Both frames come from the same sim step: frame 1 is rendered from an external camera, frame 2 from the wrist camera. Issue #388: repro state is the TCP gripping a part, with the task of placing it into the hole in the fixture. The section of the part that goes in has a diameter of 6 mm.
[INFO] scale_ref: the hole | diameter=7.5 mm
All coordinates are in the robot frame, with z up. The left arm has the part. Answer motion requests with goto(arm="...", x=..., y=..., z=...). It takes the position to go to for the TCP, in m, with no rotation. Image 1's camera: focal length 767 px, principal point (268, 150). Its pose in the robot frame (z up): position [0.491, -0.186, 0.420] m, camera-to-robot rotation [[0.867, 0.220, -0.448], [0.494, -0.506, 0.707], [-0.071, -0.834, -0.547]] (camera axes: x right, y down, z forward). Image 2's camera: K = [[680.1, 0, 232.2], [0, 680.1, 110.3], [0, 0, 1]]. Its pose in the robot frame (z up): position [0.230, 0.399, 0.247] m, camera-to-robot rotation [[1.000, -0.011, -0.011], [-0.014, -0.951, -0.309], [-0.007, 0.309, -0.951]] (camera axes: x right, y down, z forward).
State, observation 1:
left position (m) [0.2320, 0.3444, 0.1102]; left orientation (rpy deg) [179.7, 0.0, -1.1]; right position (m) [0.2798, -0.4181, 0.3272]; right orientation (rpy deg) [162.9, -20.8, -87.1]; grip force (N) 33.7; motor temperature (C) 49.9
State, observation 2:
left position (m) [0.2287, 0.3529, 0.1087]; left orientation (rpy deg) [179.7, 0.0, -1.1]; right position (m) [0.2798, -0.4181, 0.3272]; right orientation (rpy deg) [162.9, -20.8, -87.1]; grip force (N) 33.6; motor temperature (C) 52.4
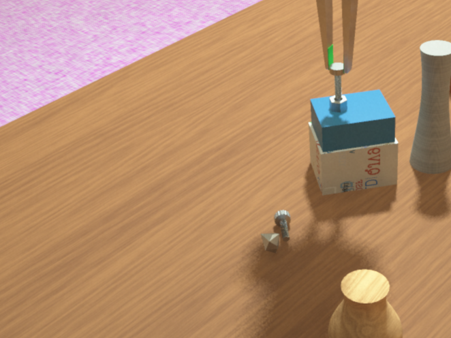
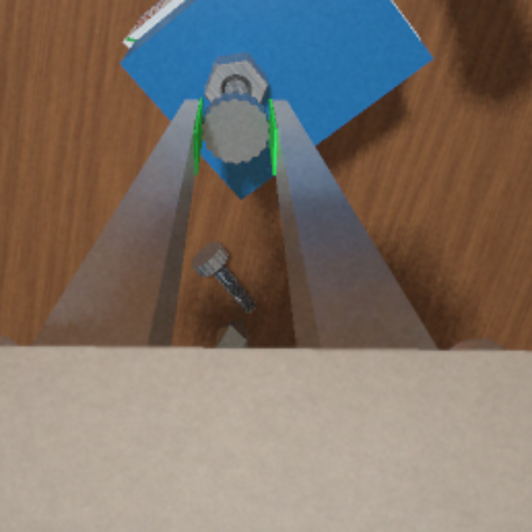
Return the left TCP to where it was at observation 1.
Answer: goto(arm="left", x=0.2320, y=0.3444, z=0.1102)
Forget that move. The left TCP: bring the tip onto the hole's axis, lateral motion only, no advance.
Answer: goto(arm="left", x=0.2287, y=0.3525, z=0.1087)
